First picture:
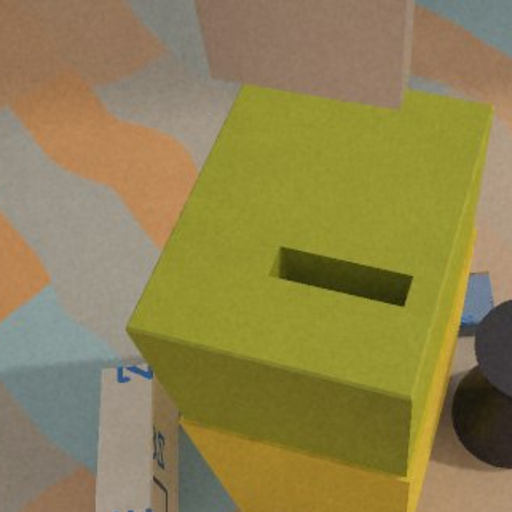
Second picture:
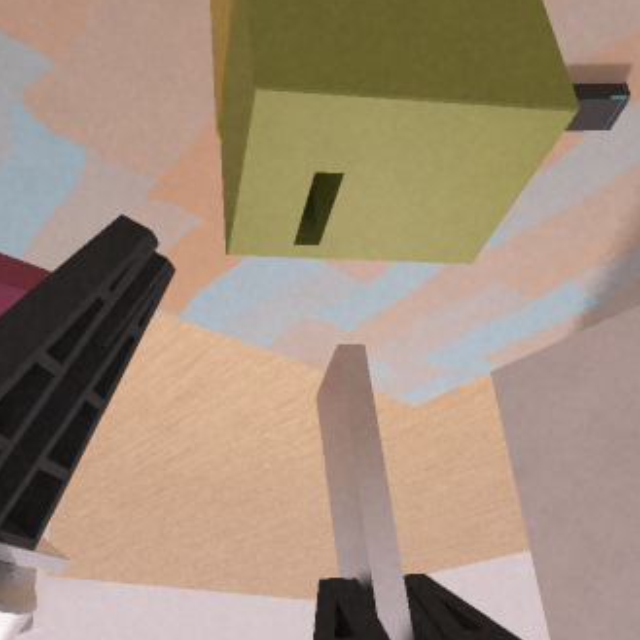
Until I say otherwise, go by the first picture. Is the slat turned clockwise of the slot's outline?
No.
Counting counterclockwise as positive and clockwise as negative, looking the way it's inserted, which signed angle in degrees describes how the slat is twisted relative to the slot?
3°
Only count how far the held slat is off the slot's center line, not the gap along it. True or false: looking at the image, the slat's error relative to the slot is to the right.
False
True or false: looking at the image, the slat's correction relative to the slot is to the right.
True
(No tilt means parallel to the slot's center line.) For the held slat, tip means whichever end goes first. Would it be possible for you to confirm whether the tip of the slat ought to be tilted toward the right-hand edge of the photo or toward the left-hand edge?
It ought to be tilted toward the right-hand edge.
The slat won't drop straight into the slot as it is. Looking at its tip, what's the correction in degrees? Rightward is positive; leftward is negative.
+2°
